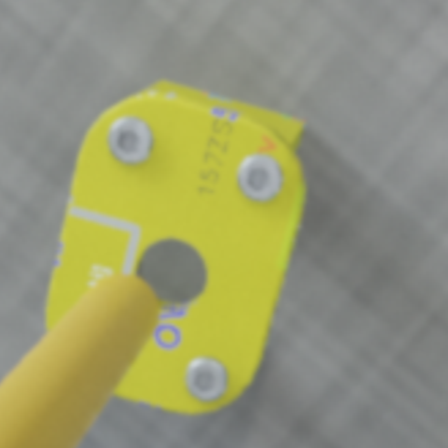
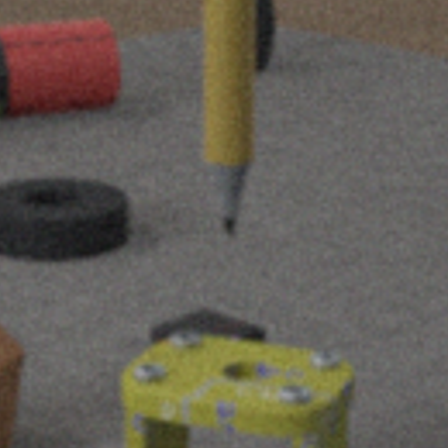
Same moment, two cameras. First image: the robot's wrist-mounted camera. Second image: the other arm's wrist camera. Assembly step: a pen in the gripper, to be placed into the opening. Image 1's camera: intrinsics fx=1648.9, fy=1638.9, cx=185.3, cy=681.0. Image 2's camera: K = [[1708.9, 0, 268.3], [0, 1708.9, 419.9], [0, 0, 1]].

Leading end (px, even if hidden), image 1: (142, 287)
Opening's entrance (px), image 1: (171, 275)
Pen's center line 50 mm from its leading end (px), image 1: (34, 420)
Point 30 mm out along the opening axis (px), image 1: (127, 334)
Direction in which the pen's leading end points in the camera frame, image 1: [0.14, -0.42, 0.90]
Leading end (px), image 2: (229, 235)
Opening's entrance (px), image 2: (248, 371)
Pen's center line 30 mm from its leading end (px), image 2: (229, 37)
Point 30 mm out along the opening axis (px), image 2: (249, 186)
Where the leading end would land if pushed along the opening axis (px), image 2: (229, 369)
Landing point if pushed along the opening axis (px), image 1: (173, 248)

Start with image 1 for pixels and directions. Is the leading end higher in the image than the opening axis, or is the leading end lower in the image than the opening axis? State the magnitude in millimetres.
Higher, 3.1 mm

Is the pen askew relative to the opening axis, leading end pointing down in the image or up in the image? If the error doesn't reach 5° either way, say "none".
none

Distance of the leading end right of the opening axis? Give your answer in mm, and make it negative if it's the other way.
0.3

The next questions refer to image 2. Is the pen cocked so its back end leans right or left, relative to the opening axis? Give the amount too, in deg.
0°

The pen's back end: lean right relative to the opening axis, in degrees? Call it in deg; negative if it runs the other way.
0
